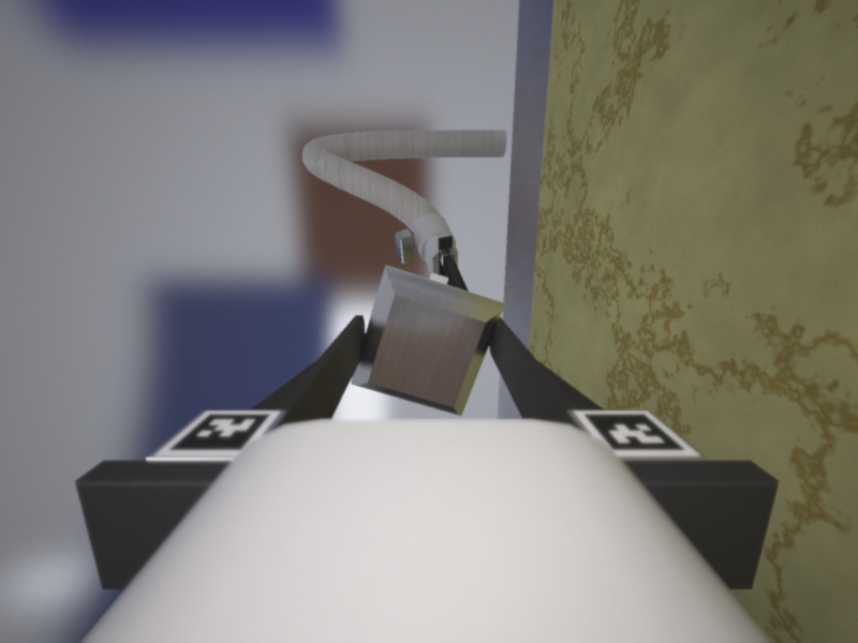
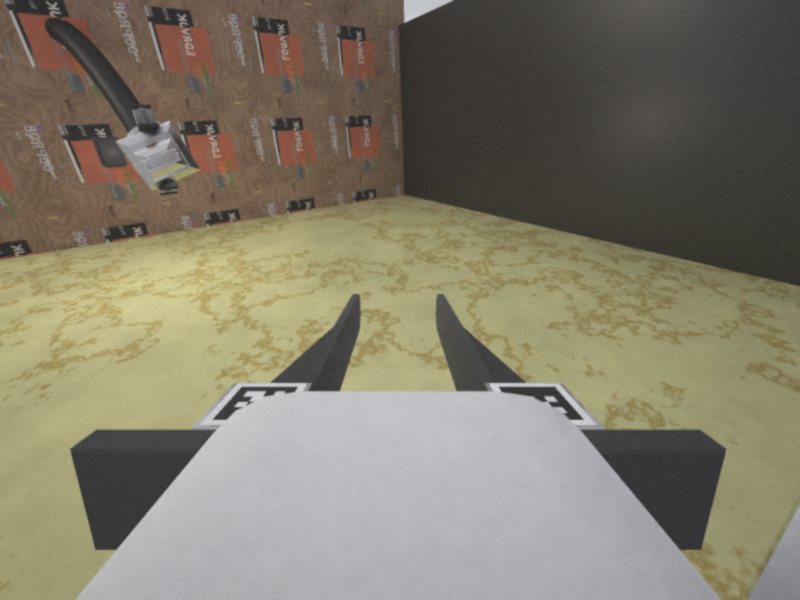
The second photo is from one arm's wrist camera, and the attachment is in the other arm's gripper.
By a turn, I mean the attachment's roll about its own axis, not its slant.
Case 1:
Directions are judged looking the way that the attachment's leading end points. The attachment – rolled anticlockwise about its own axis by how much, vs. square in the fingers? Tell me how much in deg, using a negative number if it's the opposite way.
-18
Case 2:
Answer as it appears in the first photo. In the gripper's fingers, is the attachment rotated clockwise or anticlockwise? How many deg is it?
Clockwise, 18°
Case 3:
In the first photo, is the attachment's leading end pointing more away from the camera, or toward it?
Away
